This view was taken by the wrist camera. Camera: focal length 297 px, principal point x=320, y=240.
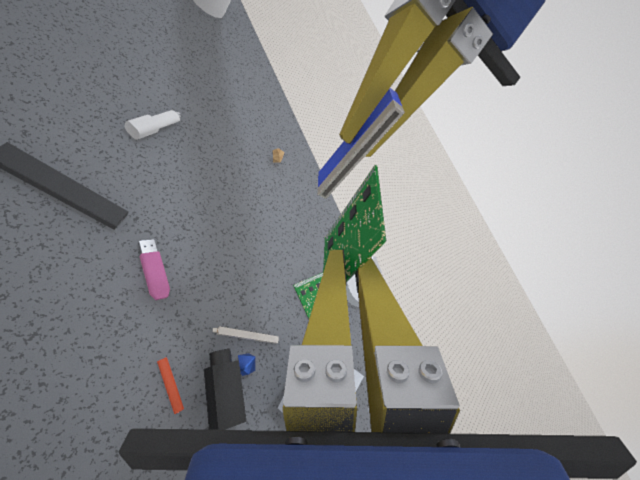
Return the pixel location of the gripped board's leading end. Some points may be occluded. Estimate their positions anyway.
x=347, y=206
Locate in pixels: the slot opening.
x=356, y=158
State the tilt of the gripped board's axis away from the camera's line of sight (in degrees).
44 degrees
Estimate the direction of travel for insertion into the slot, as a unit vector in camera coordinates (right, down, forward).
[0.02, -0.73, 0.68]
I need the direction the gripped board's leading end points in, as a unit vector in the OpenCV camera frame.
[0.05, -0.78, 0.63]
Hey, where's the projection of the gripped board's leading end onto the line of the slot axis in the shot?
x=358, y=176
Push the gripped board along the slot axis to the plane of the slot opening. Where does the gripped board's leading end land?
x=346, y=187
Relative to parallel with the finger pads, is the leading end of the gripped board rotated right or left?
right
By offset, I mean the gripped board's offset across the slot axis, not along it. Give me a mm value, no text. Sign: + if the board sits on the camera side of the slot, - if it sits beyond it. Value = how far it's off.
-18.6
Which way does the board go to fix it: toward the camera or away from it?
Toward the camera, 18.6 mm.
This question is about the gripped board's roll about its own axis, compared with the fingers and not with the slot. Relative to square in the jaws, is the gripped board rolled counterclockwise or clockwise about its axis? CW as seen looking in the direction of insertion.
clockwise
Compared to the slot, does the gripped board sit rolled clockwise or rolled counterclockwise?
counterclockwise
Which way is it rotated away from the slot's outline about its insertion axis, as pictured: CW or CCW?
CCW
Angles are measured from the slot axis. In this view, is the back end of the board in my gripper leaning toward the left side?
Yes
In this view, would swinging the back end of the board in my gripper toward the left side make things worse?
Yes
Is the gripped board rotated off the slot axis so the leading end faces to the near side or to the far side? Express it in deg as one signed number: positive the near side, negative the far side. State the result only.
3
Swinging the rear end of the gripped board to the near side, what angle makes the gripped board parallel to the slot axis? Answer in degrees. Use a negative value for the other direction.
3
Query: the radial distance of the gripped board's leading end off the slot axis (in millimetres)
19.8 mm
